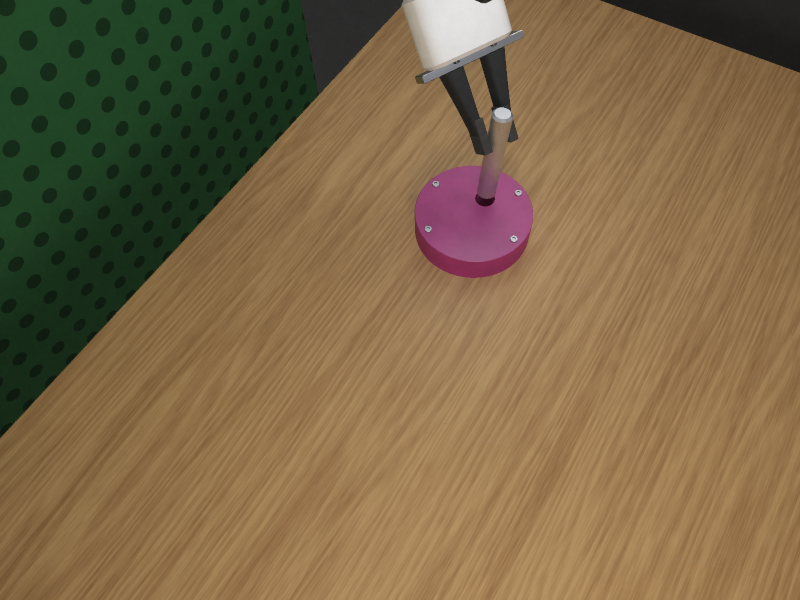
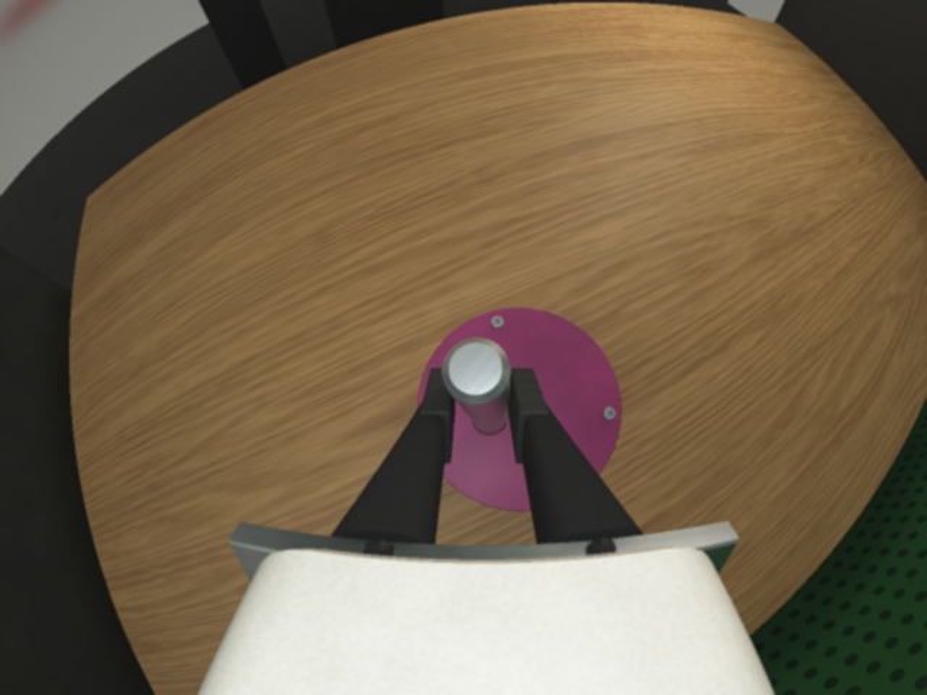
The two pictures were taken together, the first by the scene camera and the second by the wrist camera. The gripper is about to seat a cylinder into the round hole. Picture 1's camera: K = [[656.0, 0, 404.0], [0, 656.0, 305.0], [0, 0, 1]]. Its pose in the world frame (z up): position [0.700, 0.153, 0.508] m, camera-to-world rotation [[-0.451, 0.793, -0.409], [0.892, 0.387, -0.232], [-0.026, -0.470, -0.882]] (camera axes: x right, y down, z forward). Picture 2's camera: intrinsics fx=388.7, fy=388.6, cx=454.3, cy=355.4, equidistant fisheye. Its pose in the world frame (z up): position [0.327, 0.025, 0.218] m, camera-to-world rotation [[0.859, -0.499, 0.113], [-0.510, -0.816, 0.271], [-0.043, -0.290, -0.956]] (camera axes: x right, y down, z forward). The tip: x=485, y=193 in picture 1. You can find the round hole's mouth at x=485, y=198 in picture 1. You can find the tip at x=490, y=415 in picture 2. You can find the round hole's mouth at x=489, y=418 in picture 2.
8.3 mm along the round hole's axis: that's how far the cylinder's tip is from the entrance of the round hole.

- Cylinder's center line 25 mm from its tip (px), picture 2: x=487, y=407
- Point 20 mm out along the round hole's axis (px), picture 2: x=491, y=412
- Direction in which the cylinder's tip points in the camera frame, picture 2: [0.13, 0.27, 0.95]
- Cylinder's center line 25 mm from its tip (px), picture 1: x=490, y=173
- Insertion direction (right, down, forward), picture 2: [0.04, 0.29, 0.96]
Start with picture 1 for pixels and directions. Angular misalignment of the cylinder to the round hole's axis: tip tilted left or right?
Left
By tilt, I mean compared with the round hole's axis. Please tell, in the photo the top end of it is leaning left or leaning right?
right
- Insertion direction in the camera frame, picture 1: [0.03, 0.47, 0.88]
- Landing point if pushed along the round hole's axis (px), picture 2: x=489, y=417
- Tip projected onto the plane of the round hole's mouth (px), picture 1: x=485, y=198
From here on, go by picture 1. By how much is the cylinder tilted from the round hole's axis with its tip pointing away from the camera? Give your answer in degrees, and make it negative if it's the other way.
-4
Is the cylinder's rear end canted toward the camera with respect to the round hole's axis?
No
